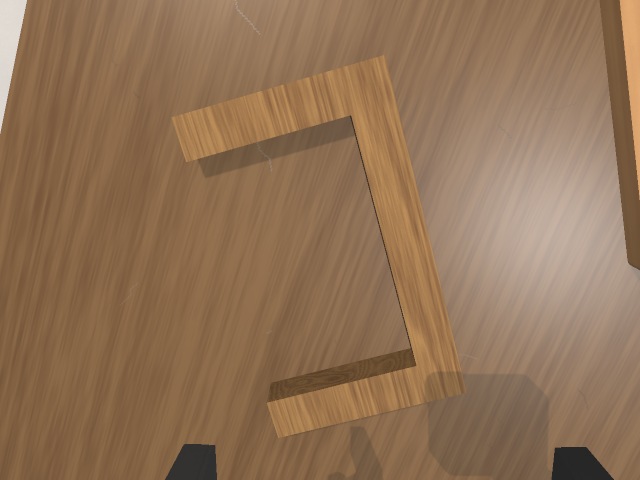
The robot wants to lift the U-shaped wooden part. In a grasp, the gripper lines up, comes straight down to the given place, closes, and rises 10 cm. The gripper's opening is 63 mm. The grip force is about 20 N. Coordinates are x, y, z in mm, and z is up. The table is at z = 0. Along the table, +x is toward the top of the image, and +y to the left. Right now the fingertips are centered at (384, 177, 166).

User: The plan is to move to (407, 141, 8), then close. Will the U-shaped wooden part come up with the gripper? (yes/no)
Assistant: yes

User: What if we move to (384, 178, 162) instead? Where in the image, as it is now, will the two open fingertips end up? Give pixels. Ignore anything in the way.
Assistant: (220, 459) and (541, 462)

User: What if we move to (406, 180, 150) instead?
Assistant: (215, 329) and (517, 330)
